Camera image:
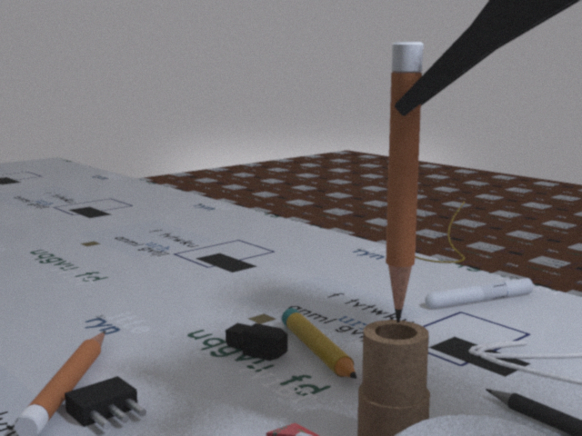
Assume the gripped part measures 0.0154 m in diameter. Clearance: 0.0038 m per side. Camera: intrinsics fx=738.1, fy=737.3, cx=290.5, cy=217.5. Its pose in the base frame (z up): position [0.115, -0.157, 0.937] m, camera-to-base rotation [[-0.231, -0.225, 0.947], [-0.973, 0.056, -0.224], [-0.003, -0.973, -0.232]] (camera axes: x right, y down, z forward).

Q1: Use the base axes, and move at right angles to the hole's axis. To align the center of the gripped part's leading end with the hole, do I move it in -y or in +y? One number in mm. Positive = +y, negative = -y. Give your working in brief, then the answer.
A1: Move right ≈ -1.0 mm, along [-0.37, -0.93, 0.00]
Move away from the camera ≈ 0.5 mm, along [0.93, -0.37, 0.00]
y: -1.0 × -0.93 + 0.5 × -0.37 = 0.7 mm
Final answer: 0.7
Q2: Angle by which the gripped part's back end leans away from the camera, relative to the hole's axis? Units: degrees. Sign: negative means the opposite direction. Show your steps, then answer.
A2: If it were straight, the gripped part would be seen about 69° from end-on
It's seen about 69° from end-on
Its back end leans 69 - 69 = 0°
Final answer: 0
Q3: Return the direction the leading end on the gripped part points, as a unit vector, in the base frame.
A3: [0.00, 0.00, -1.00]
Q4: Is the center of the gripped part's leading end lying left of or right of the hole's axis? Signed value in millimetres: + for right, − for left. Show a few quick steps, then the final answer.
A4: Leading end at (398, 322), hole at (395, 331)
Gap along the axis ≈ 5.6 mm
Pushed straight in, it lands at (397, 332)
Its miss has a component of 1.9 px right
Scale that way ≈ 1.84 px/mm
Offset = 1.9 / 1.84 = 1.0 mm
Final answer: 1.0
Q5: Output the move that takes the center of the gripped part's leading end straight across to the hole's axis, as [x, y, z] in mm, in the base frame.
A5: [0.8, 0.8, 0.0]
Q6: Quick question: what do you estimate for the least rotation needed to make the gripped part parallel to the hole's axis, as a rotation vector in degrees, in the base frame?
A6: [0, 0, 0]
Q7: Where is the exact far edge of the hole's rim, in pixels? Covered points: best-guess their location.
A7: (396, 323)
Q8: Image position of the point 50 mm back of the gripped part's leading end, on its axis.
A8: (401, 234)
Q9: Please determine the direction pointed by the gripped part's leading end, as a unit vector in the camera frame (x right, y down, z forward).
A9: [0.00, 0.97, 0.23]
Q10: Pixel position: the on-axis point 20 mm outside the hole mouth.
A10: (397, 297)
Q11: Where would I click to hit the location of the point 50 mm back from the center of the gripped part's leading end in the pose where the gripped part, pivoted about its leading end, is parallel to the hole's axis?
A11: (401, 234)
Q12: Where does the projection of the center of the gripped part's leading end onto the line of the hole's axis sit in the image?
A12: (396, 322)
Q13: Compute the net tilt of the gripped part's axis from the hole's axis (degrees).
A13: 0°
